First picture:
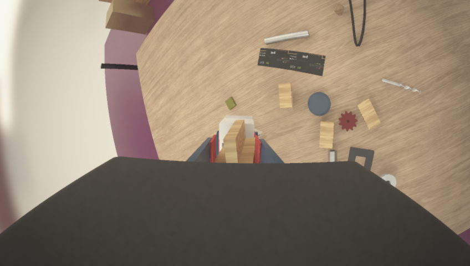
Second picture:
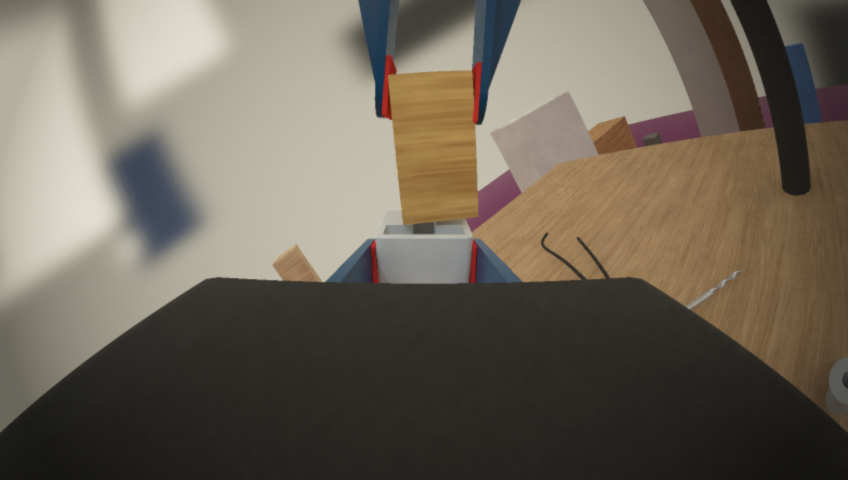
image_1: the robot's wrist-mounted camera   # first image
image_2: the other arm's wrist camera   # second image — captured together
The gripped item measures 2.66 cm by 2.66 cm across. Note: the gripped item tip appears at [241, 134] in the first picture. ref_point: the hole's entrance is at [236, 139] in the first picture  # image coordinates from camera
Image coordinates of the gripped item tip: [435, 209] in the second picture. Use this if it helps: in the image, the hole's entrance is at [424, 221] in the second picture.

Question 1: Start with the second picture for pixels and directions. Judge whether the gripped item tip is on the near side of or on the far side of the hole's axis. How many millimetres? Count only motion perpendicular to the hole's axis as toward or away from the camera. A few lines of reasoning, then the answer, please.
The second picture: tip at [435, 209], hole at [424, 221]
The first picture: tip at [241, 134], hole at [236, 139]
Let g be the gap along the axis, d the offset away from the second picture's camera, and s the offset to the right in the second picture
s ≈ 4.4 mm
In the second picture it looks 4.9 mm out along the axis: 0.95 g + 0.31 d - 0.01 s = 4.9
In the first picture it looks -6.2 mm out along the axis: 0.3 g - 0.94 d - 0.18 s = -6.2
Solving: g = 3.0 mm, d = 6.7 mm
Final answer: far side, 6.7 mm

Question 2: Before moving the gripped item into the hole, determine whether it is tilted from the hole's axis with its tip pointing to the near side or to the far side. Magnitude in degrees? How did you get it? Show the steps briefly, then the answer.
If it were straight, the gripped item would be seen about 75° from end-on
It's seen about 71° from end-on
Its back end leans 75 - 71 = 4° to the near side, so its tip points to the far side
Final answer: far side, 4°

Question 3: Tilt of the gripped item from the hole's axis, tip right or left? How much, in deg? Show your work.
Tip at [435, 209]
50 mm back along its center line: [425, 76]
If it were straight, that would be at [436, 77]
The difference has a component of 10.8 px left
At about 2.81 px/mm, that's 10.8 / 2.81 = 3.8 mm
Its back end leans asin(3.8 / 50) = 4° that way, so its tip points right
Final answer: right, 4°

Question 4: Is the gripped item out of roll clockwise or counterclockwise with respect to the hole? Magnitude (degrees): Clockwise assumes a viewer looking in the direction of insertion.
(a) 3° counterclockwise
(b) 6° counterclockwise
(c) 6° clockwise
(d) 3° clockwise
b
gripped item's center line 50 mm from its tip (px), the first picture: [231, 158]
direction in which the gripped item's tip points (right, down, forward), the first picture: [0.16, -0.30, 0.94]
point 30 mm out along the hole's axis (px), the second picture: [424, 139]
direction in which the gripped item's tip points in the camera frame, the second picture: [0.08, 0.91, 0.41]
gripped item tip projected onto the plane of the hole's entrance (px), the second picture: [435, 216]
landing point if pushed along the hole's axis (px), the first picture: [241, 133]
